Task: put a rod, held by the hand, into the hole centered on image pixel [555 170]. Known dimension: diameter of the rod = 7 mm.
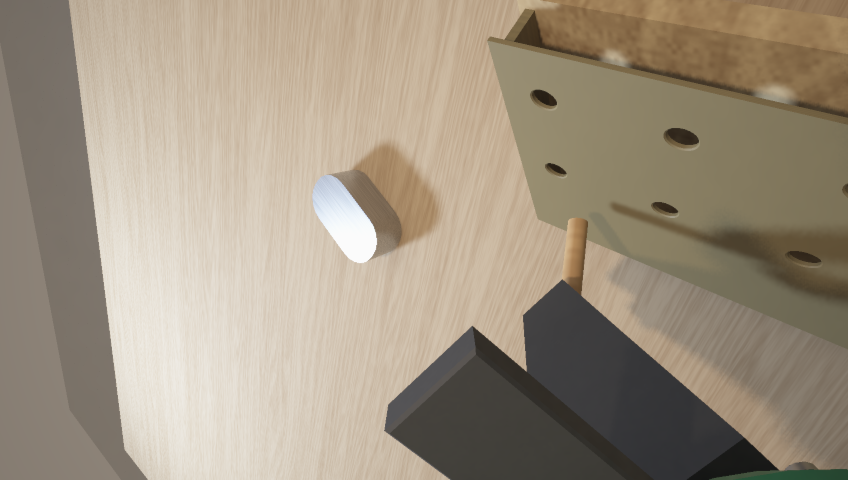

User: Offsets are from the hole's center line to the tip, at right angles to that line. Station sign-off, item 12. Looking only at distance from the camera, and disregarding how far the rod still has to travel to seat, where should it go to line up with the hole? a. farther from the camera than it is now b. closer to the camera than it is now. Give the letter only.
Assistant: b
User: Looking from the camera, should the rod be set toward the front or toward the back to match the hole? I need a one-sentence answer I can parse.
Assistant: It should be set toward the front.
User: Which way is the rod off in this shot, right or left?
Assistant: It's off to the right.
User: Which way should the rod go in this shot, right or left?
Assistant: It should go left.
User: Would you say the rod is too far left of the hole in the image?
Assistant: No
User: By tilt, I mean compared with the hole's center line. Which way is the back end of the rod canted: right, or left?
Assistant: It's canted right.
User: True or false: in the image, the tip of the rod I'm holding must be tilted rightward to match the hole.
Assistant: True
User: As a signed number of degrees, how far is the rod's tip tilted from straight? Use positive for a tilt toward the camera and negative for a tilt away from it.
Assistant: -8°
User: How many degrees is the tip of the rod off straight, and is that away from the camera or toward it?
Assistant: 8°, away from the camera
